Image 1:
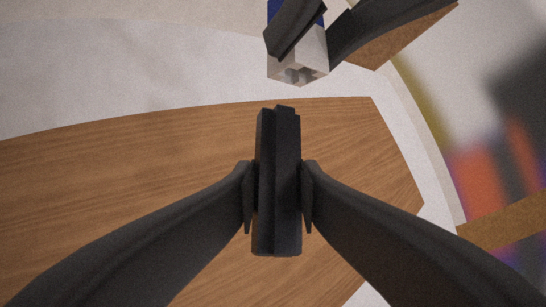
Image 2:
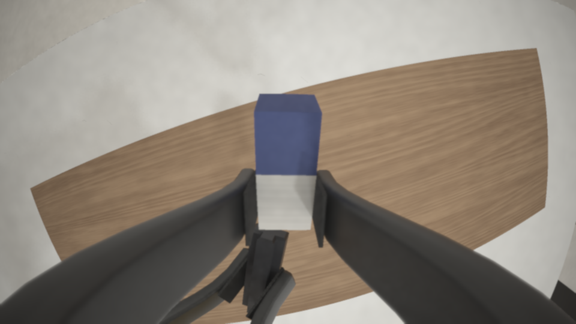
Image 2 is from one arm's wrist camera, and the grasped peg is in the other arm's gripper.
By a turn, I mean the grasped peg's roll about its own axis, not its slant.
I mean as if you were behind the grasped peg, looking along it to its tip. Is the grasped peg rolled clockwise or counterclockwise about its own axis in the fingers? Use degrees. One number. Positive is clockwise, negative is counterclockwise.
21

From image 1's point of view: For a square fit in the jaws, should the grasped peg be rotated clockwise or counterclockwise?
Counterclockwise

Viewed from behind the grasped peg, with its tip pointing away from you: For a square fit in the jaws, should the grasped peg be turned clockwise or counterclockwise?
Counterclockwise
